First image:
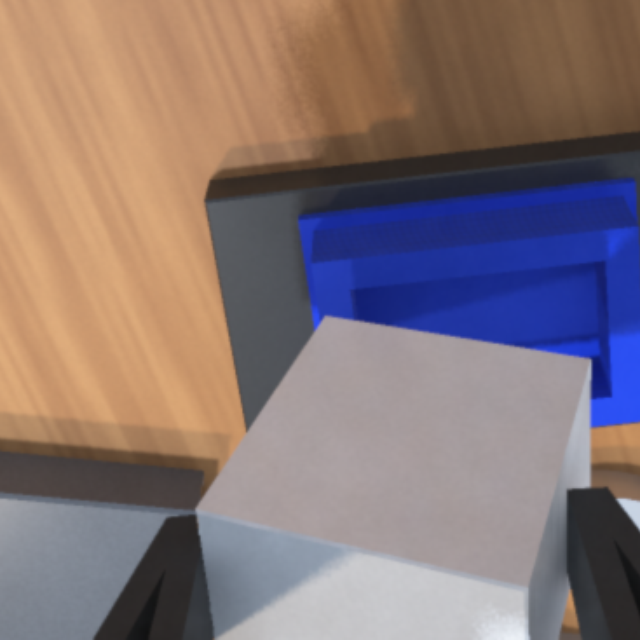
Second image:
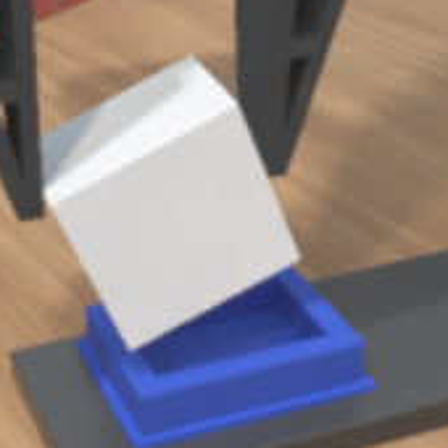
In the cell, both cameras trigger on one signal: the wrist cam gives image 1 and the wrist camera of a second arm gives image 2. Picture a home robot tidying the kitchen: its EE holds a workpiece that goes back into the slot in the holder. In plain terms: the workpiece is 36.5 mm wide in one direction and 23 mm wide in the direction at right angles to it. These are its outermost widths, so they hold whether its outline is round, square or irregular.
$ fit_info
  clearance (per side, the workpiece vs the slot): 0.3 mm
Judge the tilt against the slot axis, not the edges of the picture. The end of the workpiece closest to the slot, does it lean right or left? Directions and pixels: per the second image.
It leans right.
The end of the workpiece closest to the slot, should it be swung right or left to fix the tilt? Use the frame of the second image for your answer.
It should be swung left.
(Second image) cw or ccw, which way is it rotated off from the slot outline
cw
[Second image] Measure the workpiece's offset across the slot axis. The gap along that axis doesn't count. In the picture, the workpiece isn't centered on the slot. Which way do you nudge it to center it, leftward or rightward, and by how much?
Rightward, 5.0 mm
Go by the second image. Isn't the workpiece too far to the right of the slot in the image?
No
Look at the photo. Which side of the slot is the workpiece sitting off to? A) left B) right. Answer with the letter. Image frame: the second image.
A
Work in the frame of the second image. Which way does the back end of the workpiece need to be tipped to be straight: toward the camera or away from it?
The back end needs to be tipped away from the camera.
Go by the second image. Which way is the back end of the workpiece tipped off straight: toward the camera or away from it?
The back end is tipped toward the camera.
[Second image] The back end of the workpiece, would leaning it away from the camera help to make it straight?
Yes
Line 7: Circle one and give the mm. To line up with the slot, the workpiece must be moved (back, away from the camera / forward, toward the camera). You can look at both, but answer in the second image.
Back, away from the camera, 2.1 mm
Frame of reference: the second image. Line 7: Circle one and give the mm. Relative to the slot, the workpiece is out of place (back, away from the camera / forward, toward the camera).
Forward, toward the camera, 2.1 mm
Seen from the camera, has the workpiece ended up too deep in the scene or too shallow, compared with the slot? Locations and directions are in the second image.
Too shallow
